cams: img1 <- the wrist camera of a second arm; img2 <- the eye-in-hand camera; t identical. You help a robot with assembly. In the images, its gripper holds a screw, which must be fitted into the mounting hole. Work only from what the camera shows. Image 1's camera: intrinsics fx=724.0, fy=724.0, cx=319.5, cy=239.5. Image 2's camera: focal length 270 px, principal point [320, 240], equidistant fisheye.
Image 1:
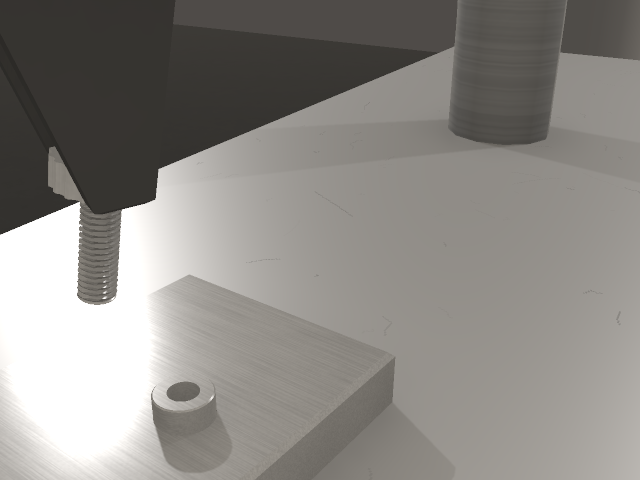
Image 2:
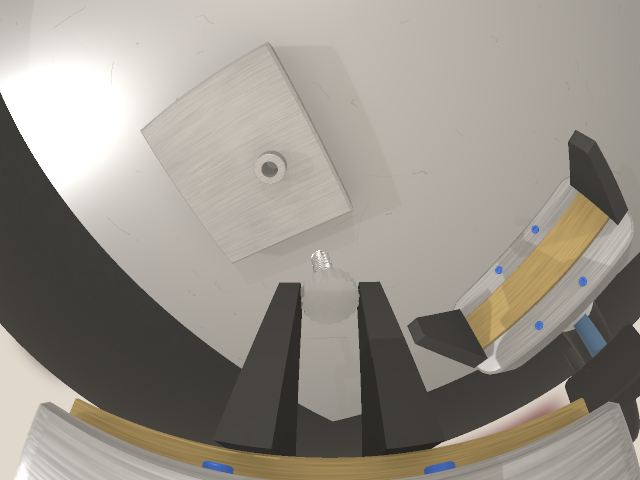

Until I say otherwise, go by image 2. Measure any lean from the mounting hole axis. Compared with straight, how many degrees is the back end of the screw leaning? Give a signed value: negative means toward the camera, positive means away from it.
-9°
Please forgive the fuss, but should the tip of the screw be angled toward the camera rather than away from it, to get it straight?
Yes
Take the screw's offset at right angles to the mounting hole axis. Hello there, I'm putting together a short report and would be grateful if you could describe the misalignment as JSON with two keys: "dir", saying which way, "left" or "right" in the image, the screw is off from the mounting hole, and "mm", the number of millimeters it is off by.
{"dir": "right", "mm": 30.2}
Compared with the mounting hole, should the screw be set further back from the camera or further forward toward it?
Further forward
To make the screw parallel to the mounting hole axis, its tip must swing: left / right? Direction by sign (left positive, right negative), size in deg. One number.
-3
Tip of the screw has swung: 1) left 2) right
1
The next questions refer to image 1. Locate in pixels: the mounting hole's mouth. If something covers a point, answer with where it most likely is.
[183, 391]
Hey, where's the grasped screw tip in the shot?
[96, 295]
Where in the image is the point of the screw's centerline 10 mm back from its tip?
[98, 251]
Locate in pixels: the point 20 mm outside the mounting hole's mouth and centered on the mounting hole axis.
[178, 328]
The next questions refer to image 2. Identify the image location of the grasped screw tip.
[320, 258]
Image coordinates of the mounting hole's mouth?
[269, 169]
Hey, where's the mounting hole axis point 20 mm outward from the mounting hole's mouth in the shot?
[263, 181]
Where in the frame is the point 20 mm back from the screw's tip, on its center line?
[326, 284]
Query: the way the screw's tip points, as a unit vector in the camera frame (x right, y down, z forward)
[-0.11, -0.41, 0.91]
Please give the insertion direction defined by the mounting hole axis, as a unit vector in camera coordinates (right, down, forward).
[-0.02, -0.53, 0.85]
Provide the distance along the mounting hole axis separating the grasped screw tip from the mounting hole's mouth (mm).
48.8 mm
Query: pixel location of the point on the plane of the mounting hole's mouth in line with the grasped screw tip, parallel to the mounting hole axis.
[318, 208]
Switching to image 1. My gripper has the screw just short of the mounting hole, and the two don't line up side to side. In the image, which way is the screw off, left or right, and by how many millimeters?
Left, 17.2 mm
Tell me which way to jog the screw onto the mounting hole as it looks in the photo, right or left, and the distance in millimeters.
Right, 17.2 millimeters
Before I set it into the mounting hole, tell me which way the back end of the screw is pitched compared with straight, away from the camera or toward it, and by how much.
Toward the camera by 3°
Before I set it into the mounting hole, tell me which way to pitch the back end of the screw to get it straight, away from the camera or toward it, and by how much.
Away from the camera by 3°
